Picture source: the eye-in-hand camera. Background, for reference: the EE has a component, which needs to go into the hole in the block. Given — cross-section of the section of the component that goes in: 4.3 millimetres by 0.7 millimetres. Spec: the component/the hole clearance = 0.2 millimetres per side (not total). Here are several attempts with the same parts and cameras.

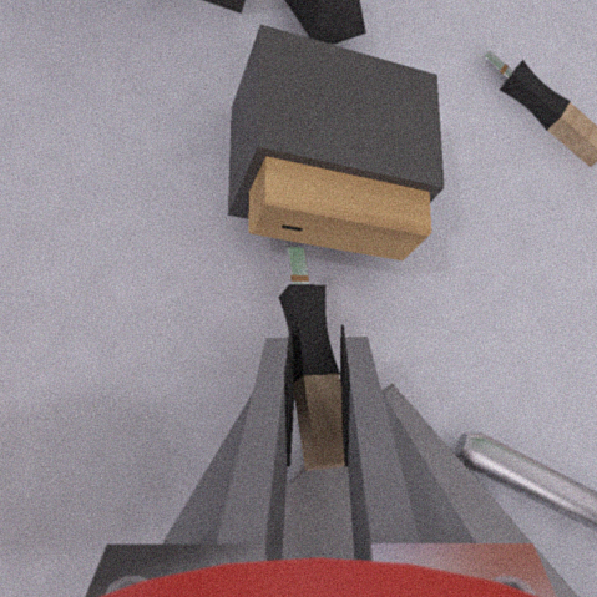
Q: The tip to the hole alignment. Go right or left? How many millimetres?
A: 0.8 mm left

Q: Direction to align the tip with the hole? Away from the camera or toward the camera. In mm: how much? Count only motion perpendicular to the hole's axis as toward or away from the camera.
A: 2.3 mm away

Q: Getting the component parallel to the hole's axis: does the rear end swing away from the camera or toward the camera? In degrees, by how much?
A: 3 deg toward

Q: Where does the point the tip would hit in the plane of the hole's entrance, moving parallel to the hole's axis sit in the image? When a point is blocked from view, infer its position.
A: [295, 222]

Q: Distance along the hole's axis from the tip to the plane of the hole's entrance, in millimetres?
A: 6.4 mm

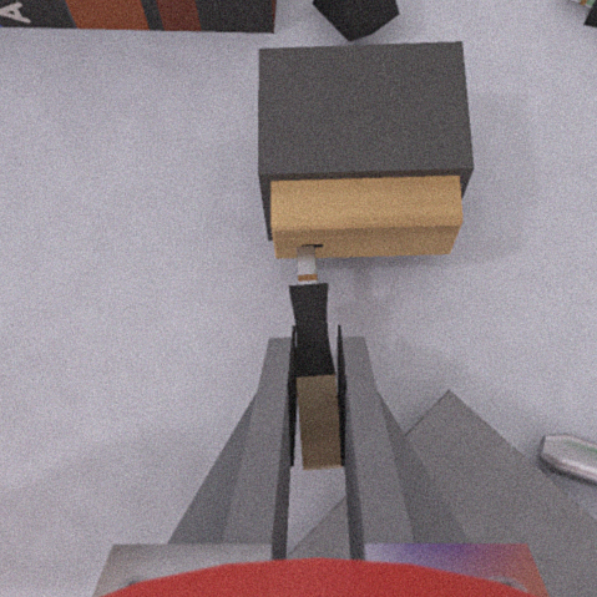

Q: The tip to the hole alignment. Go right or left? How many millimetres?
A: 1.6 mm right

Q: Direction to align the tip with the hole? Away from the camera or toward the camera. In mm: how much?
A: 0.3 mm away

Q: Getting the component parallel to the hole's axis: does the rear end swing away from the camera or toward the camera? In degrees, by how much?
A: 3 deg toward

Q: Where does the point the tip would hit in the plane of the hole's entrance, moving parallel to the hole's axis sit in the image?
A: [305, 245]

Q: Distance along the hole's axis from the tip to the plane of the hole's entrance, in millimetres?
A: 0.3 mm

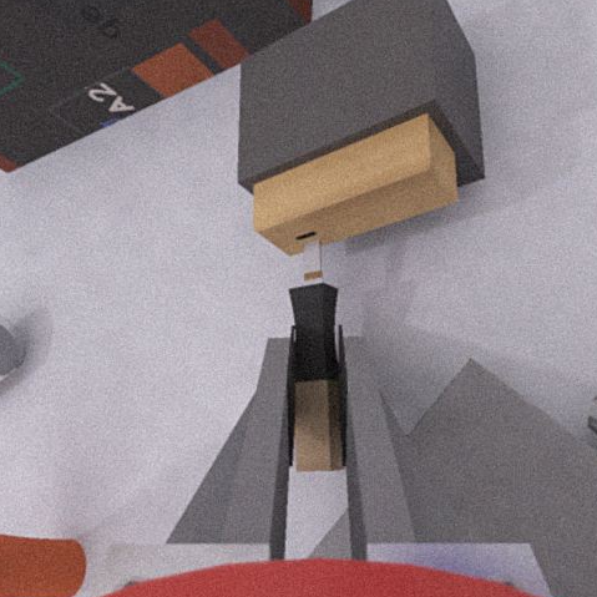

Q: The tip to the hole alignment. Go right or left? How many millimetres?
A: 1.2 mm left

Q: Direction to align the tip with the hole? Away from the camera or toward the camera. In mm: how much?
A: 0.3 mm toward

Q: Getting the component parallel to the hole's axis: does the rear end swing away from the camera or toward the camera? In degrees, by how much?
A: 12 deg toward

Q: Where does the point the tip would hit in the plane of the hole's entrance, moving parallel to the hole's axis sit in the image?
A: [311, 236]

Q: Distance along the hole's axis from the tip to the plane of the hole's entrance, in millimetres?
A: 1.3 mm

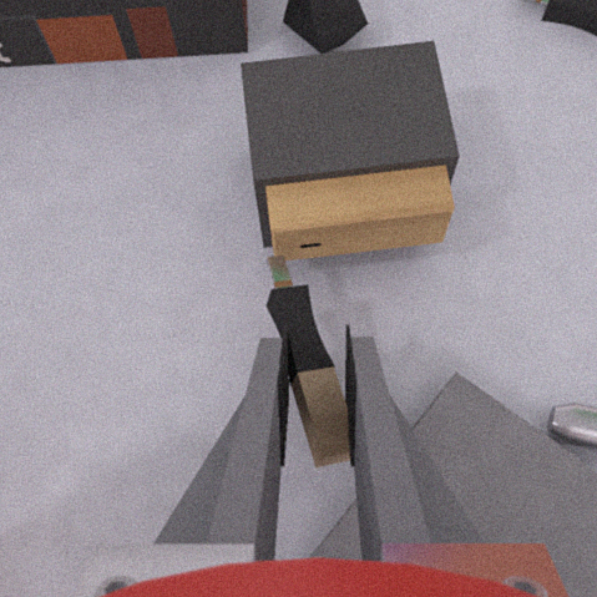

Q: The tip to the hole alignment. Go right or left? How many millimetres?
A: 8.5 mm right

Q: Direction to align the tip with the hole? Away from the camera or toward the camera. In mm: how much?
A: 0.8 mm away

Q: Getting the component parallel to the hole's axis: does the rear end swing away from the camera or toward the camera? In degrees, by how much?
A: 2 deg away

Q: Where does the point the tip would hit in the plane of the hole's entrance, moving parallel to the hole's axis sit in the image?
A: [273, 248]

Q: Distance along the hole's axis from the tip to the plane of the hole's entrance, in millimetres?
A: 2.2 mm

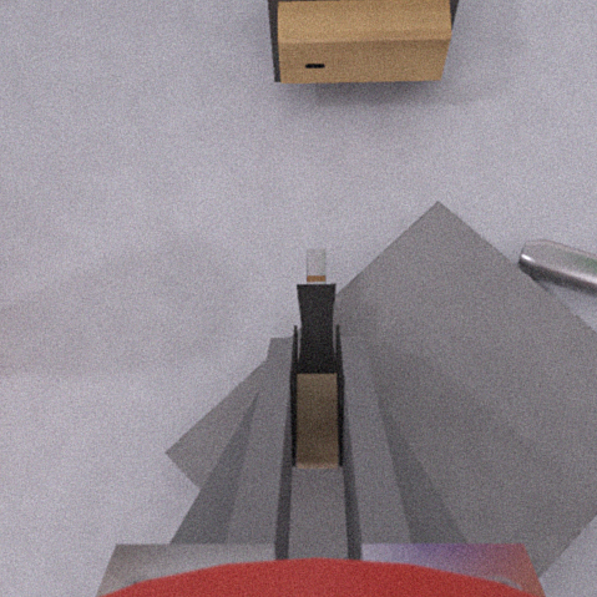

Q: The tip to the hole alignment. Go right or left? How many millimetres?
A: 0.0 mm

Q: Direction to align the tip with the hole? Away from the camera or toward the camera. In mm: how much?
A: 0.0 mm

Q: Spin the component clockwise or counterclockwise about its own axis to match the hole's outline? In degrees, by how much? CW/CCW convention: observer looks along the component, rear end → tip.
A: 0 deg

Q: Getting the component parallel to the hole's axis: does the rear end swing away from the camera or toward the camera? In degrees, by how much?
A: 0 deg

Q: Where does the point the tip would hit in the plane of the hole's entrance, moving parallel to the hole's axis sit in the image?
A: [315, 66]

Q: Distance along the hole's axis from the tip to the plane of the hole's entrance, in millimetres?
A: 50.1 mm

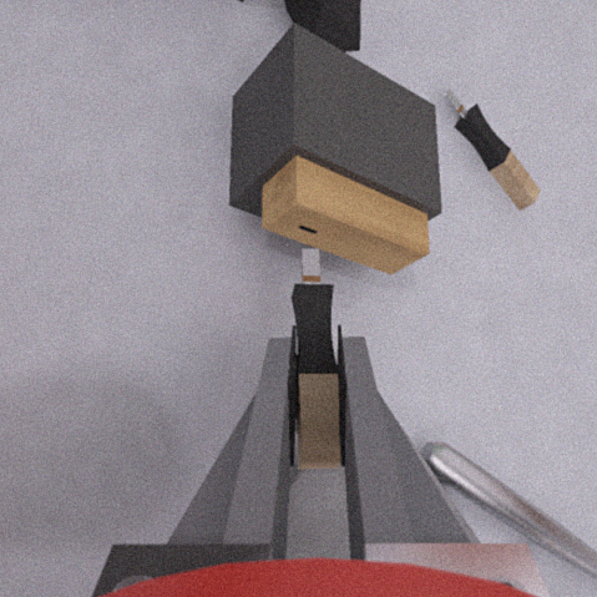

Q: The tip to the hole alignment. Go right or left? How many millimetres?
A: 0.5 mm left

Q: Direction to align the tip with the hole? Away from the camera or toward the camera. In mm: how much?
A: 2.4 mm away

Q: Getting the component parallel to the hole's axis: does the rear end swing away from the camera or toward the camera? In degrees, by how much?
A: 0 deg

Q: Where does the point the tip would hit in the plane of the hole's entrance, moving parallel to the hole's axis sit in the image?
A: [310, 224]

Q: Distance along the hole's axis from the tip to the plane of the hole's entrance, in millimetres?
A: 6.4 mm

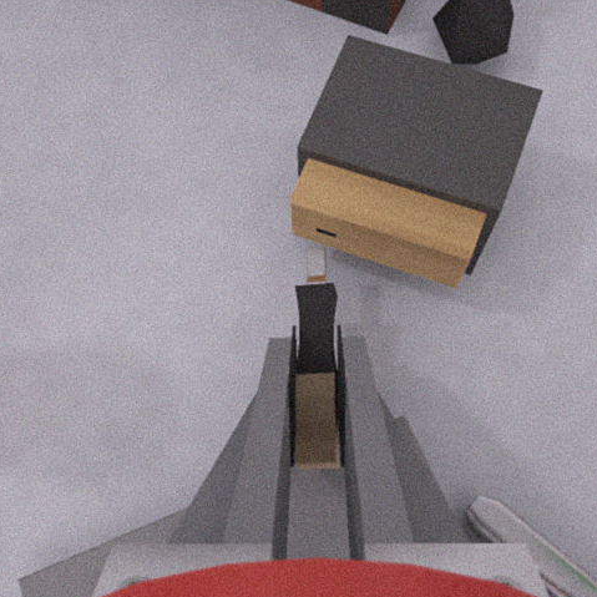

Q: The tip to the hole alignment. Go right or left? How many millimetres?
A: 0.6 mm right

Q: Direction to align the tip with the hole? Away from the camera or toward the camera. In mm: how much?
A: 1.3 mm toward

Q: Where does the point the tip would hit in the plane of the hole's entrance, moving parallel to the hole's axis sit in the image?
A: [322, 234]

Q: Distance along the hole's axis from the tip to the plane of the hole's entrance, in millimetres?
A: 4.1 mm

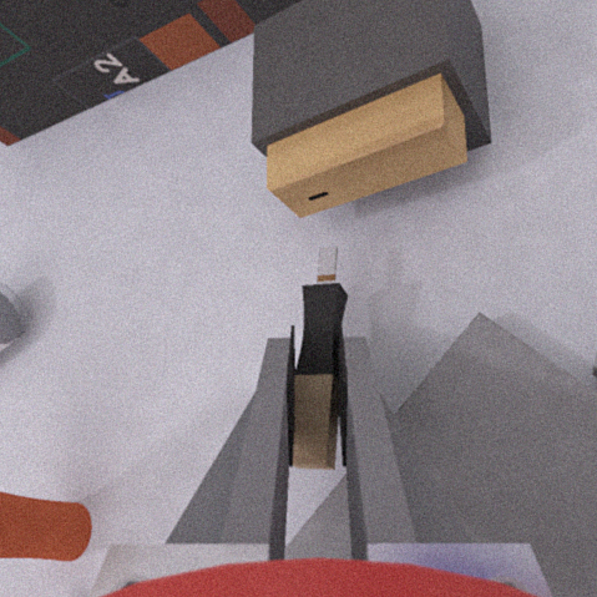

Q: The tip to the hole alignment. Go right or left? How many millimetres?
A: 2.2 mm left

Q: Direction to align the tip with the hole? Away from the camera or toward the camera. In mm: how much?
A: 3.7 mm toward

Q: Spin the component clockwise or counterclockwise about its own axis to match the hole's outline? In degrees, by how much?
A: 12 deg counterclockwise

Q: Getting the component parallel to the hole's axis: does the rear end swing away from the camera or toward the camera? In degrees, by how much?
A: 2 deg toward

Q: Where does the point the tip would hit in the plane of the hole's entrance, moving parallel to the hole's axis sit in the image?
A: [328, 205]

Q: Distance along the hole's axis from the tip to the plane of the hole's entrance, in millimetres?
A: 10.8 mm
